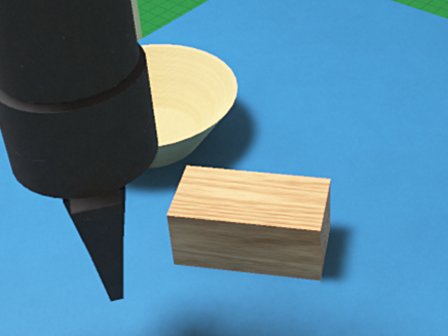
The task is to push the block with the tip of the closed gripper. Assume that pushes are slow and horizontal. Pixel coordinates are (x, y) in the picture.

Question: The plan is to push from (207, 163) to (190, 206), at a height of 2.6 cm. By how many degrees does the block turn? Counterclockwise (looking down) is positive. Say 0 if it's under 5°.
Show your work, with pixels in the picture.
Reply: In the picture, it goes mostly down.
The center of mass is at (251, 221).
The push's line passes left of the center of mass.
Pushing down, left of the center of mass, turns it counterclockwise.
Answer: 24
